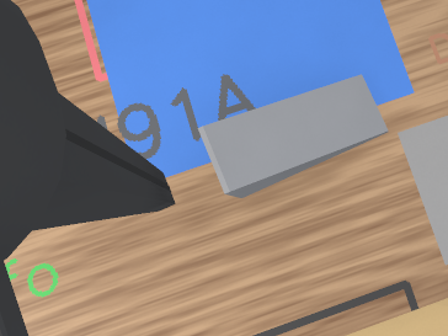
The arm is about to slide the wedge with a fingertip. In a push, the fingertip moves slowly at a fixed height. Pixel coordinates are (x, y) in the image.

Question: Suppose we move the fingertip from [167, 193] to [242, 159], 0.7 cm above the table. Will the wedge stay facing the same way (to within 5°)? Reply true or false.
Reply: true
